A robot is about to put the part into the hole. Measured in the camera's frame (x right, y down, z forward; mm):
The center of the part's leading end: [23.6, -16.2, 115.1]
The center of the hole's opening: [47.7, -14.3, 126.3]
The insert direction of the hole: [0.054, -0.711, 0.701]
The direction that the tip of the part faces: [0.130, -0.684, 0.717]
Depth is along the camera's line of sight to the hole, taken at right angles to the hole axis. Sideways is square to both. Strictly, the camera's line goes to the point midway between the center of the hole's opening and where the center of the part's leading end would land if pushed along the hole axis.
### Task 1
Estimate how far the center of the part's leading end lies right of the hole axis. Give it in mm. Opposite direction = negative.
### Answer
-18.5

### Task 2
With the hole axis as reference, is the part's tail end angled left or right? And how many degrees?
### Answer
left, 3 degrees

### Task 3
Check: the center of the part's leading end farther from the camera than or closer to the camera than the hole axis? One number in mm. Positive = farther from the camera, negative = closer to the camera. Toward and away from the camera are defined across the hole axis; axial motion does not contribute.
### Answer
-17.6

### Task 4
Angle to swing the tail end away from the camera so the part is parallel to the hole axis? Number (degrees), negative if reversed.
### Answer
3
